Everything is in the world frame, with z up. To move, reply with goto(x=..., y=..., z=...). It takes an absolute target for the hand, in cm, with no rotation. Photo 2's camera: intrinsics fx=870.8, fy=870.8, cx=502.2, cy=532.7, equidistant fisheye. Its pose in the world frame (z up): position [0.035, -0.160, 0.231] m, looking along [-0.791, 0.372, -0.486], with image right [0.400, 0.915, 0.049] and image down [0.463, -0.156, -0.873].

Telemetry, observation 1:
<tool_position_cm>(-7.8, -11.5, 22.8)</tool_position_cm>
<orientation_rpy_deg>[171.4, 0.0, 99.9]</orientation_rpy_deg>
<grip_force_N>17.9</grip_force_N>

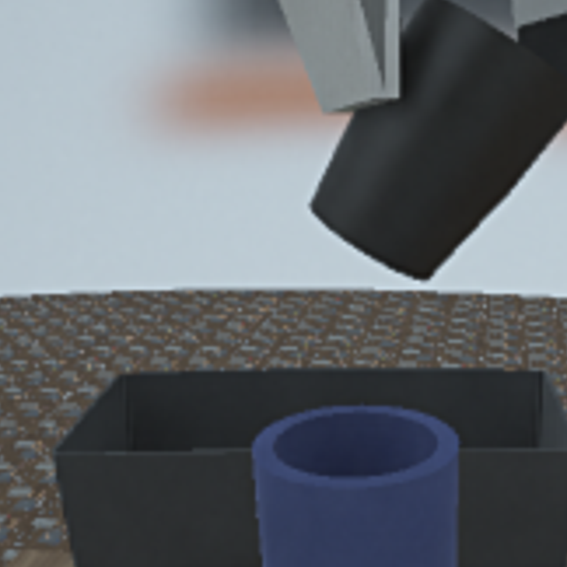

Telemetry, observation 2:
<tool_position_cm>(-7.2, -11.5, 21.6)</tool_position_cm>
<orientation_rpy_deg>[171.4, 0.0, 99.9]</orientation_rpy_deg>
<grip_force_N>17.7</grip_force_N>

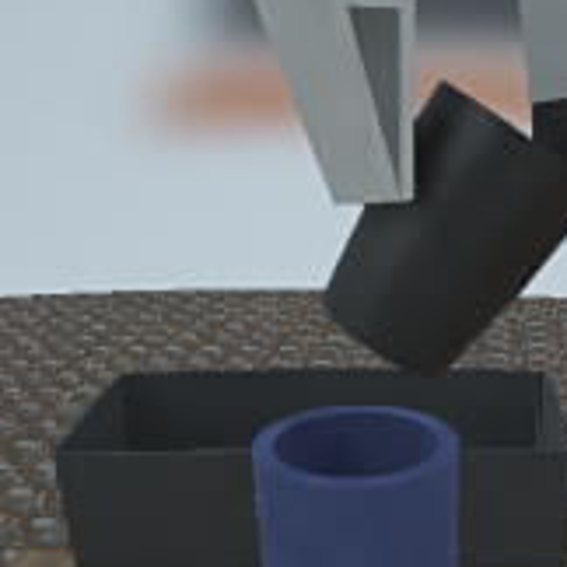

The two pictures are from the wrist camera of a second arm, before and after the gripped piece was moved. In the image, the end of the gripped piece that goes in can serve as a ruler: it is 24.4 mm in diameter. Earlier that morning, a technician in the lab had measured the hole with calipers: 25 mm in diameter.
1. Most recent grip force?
17.7 N
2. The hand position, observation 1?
(-7.8, -11.5, 22.8)
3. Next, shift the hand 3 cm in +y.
goto(x=-7.2, y=-8.5, z=21.6)
